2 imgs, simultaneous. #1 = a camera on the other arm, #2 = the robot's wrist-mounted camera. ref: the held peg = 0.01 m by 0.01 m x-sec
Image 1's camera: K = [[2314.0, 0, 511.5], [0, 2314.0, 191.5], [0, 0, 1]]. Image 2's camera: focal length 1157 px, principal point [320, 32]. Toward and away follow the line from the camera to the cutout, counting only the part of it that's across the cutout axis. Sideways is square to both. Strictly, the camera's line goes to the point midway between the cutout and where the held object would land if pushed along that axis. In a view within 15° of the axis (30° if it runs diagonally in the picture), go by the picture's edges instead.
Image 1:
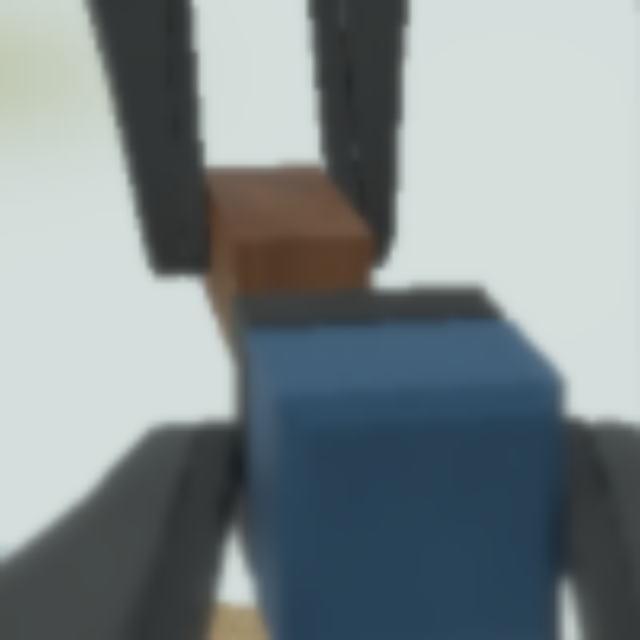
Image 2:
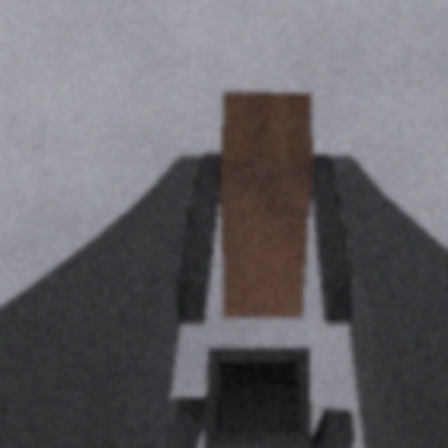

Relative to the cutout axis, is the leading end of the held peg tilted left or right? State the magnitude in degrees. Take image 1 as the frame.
0°
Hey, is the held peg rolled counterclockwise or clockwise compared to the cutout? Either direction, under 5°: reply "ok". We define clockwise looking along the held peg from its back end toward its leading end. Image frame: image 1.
ok
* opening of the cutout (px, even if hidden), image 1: [356, 407]
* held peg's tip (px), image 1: [304, 305]
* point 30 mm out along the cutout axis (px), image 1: [293, 294]
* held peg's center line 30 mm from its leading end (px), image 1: [259, 223]
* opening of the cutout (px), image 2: [258, 392]
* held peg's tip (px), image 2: [263, 284]
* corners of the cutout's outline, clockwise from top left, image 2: [221, 358], [296, 358], [297, 428], [218, 428]
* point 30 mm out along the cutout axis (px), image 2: [259, 269]
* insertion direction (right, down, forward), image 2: [-0.04, 0.73, 0.68]
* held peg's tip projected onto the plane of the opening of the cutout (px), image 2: [261, 392]
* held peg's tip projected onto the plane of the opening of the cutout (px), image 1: [363, 407]
